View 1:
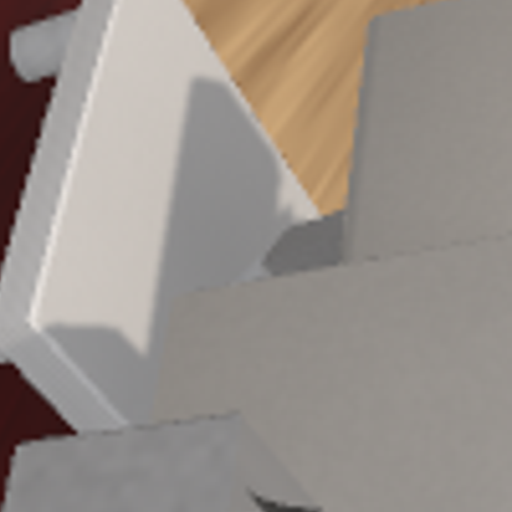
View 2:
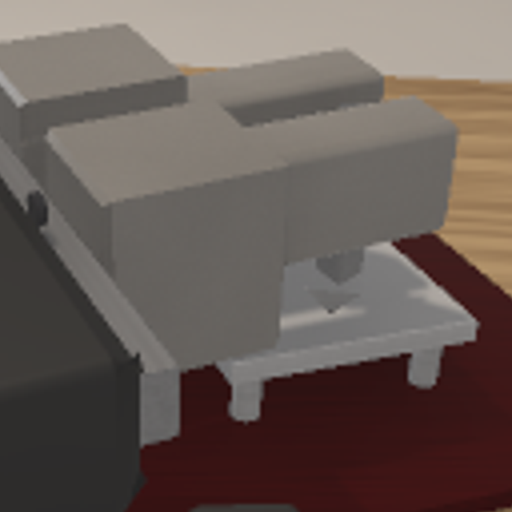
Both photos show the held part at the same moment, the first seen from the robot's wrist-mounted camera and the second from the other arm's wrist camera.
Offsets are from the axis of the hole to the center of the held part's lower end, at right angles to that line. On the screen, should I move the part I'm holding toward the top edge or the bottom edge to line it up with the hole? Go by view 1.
bottom
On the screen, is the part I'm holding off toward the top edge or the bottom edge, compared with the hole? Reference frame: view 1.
top
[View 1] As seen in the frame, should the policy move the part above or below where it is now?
Below
